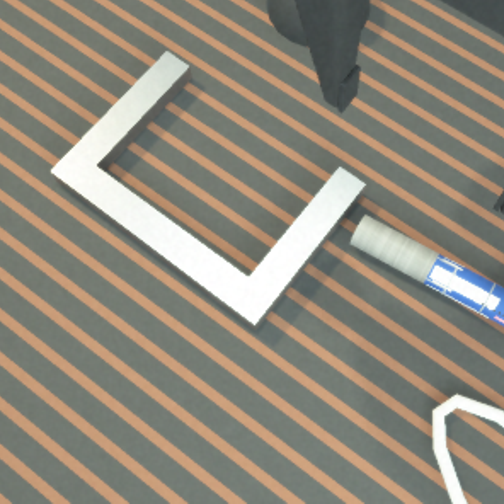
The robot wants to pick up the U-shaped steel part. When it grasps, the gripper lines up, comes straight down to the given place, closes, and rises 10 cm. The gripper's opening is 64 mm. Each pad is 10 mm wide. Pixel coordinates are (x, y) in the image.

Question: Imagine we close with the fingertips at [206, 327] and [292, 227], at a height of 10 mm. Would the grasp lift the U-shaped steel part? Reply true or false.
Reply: false
